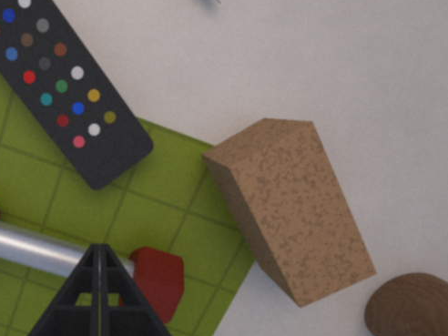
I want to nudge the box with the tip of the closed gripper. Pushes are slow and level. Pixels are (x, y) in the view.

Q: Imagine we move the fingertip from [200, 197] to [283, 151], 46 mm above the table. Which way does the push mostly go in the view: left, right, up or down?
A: right

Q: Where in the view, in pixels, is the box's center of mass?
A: [281, 208]

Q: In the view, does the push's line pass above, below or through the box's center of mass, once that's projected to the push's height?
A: Above it

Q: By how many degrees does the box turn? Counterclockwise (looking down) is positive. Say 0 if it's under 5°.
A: -30
